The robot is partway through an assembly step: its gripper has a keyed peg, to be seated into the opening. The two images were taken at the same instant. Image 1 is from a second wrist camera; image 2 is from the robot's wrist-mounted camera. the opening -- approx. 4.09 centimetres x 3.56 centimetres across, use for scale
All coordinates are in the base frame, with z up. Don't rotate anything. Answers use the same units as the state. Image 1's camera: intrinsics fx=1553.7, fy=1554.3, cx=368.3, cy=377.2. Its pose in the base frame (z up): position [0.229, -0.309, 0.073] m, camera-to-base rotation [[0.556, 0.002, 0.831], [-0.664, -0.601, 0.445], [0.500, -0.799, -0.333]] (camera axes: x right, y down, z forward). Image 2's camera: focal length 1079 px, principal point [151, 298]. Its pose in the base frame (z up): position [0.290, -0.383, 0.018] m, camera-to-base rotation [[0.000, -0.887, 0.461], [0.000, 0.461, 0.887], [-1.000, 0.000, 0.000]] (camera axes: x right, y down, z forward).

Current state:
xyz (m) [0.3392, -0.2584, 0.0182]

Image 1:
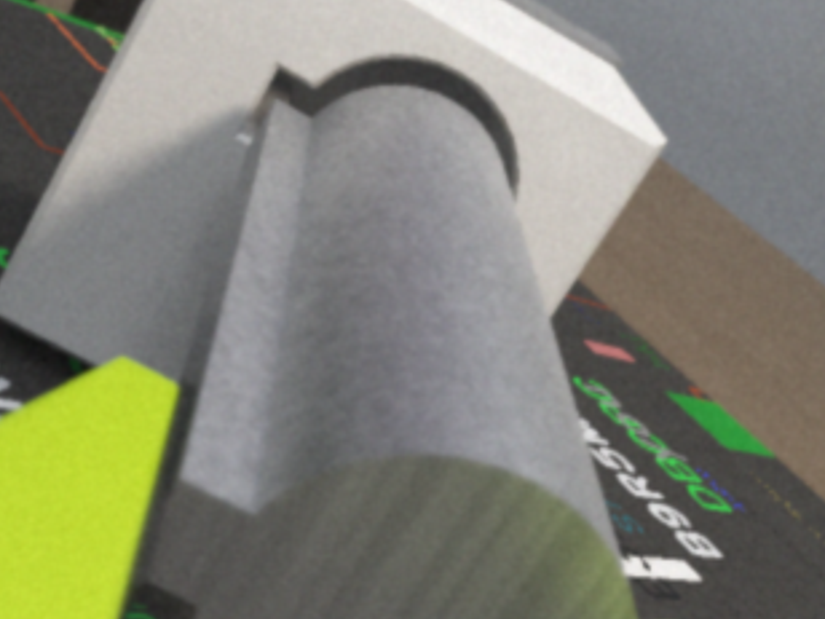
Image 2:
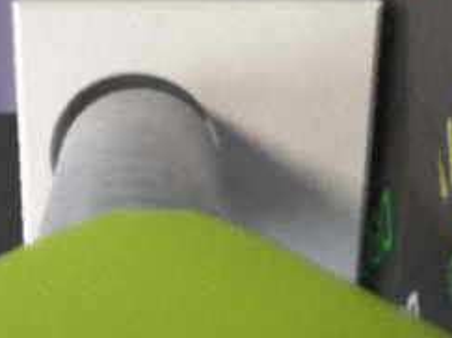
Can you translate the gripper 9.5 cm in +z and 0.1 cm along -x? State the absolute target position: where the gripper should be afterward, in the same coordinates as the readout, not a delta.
[0.3382, -0.2584, 0.1132]

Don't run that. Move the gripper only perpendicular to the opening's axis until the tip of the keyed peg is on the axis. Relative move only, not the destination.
[0.0000, 0.0000, 0.0008]
